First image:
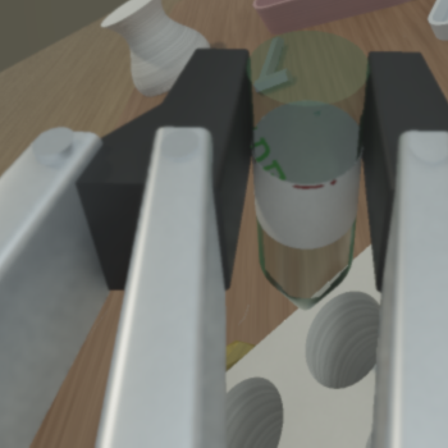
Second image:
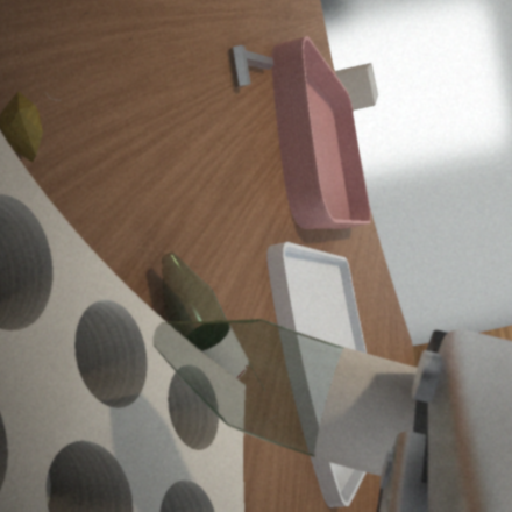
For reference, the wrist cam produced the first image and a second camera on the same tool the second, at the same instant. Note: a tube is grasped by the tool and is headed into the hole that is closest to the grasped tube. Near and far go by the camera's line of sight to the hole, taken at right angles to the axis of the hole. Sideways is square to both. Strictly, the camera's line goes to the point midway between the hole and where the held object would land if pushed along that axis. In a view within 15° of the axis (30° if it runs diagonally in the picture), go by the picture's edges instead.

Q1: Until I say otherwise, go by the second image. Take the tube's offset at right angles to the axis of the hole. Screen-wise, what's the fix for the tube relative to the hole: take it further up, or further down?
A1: Take it further down on the screen.
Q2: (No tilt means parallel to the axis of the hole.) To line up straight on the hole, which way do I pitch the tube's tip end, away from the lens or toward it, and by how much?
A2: Away from the lens, 10.6°
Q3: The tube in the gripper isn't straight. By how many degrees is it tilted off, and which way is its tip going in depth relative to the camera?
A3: 10.6°, tip toward the camera
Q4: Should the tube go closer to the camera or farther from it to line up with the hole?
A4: Farther
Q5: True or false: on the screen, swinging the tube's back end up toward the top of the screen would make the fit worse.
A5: False
